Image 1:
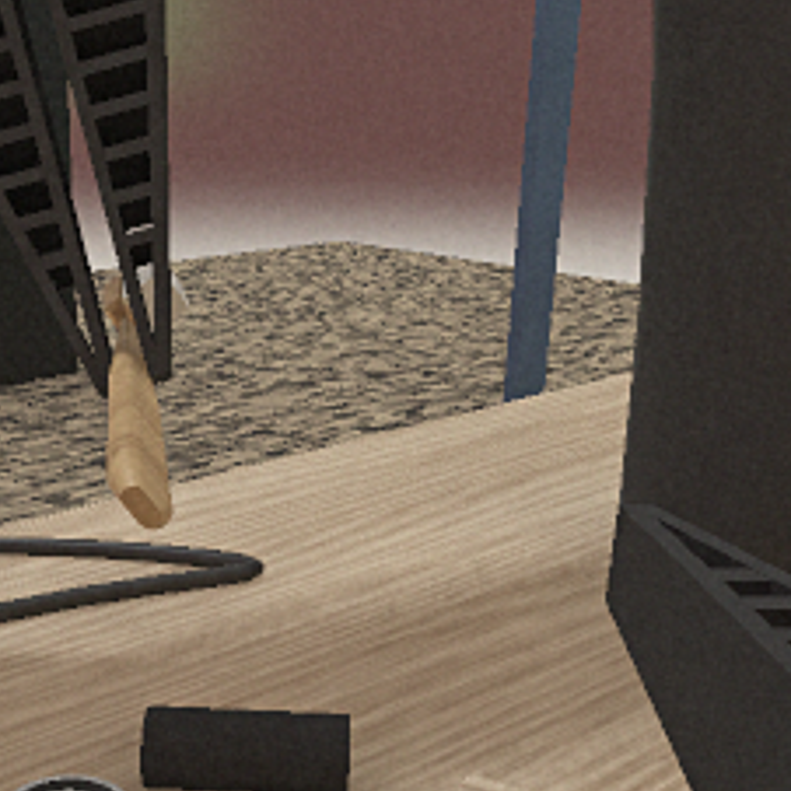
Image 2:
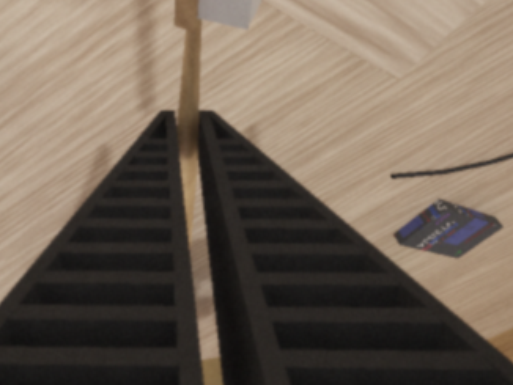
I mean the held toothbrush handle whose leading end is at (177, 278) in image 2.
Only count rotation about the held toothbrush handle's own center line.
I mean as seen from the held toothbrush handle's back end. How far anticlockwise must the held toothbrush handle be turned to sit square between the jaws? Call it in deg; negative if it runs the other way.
22

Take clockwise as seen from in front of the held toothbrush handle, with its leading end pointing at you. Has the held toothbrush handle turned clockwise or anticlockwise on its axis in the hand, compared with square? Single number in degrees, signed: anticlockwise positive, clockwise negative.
22

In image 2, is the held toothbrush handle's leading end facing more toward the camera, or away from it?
Away

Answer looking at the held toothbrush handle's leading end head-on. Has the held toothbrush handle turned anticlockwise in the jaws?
Yes
